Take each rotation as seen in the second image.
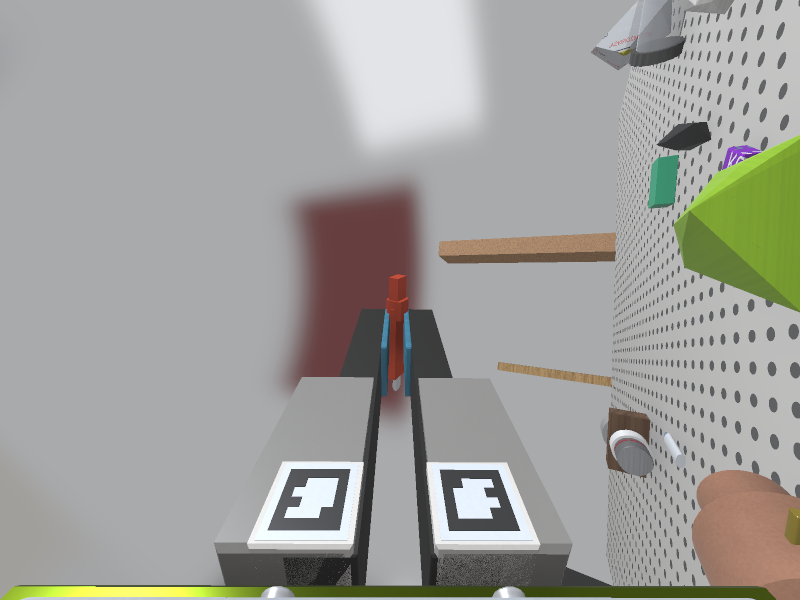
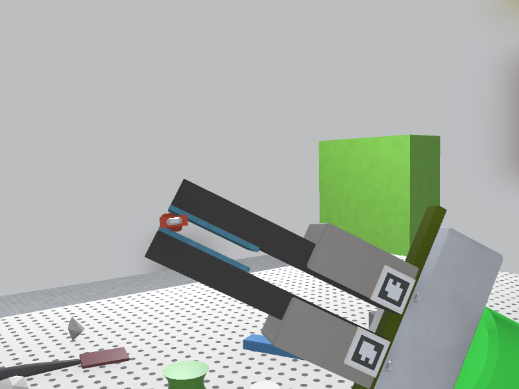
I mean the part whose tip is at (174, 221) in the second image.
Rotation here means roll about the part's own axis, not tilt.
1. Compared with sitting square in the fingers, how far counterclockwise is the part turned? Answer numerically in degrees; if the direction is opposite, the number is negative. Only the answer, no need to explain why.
31.7
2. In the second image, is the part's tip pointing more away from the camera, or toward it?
toward
